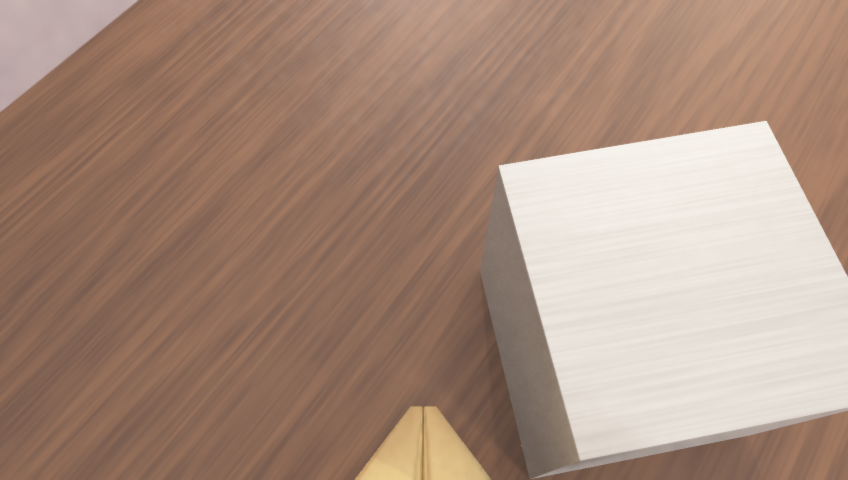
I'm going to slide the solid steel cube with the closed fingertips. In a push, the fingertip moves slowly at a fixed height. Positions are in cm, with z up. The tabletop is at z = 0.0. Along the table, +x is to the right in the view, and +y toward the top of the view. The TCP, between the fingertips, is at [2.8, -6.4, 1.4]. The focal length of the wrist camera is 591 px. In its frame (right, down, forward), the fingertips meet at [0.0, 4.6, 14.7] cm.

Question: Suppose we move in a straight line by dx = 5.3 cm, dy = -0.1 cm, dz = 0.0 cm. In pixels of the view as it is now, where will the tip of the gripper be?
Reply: [638, 428]

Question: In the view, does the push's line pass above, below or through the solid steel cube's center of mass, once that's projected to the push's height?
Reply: Below it

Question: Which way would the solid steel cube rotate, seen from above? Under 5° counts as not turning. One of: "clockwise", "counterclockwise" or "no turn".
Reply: counterclockwise

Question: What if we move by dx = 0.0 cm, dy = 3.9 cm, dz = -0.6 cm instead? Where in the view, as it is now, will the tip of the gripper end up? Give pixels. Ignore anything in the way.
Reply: [424, 287]
